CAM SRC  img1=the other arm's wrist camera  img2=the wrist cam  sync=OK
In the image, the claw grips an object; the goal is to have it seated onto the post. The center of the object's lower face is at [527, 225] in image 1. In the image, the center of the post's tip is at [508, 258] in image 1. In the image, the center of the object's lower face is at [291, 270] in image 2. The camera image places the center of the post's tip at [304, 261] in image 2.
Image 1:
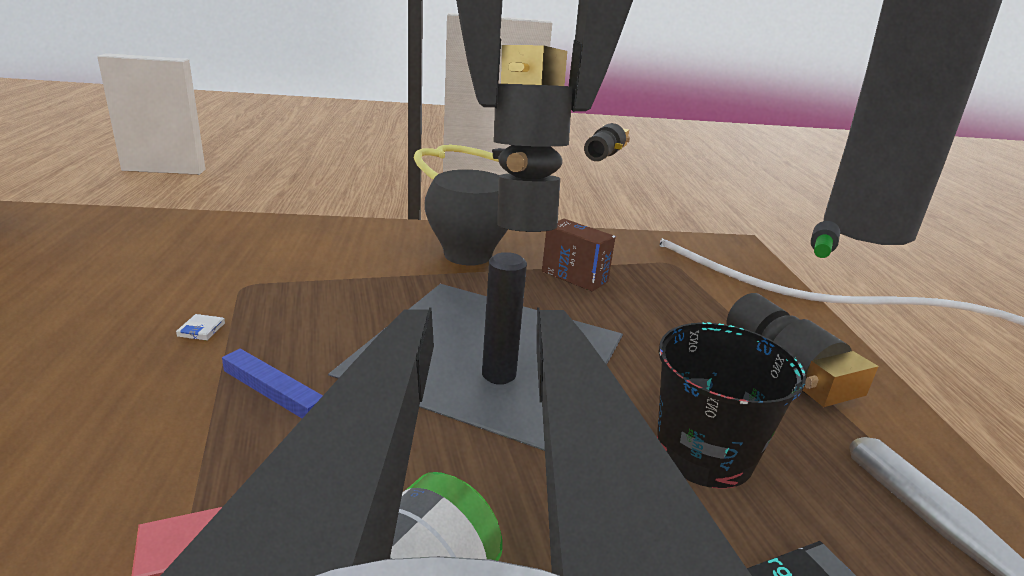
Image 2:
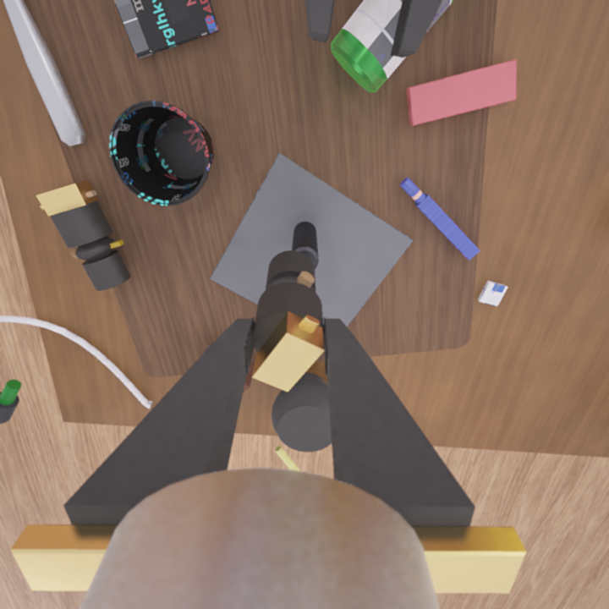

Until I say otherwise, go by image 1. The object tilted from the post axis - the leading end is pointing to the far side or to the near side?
near side

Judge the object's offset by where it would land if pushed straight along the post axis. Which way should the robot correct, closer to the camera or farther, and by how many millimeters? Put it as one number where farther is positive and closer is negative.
-1.1 mm

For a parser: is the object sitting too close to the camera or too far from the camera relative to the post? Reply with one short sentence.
It is too far from the camera.

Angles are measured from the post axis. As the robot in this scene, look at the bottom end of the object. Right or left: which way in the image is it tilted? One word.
right

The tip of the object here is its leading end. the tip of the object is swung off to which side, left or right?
right

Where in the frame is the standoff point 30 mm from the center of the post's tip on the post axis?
[513, 190]

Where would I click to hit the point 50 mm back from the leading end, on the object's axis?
[533, 98]

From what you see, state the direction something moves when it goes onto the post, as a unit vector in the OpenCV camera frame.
[-0.07, 0.89, 0.46]

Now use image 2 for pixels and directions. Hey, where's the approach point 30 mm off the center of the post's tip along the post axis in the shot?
[304, 282]

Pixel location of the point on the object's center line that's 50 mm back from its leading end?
[288, 332]

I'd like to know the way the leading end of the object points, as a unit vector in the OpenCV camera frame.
[0.00, -0.60, 0.80]

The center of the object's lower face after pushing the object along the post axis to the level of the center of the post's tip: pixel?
[292, 261]

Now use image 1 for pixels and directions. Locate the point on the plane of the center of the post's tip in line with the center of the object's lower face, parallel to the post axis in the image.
[524, 258]

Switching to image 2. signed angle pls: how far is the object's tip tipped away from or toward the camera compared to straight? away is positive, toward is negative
-10.4°

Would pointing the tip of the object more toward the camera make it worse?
Yes
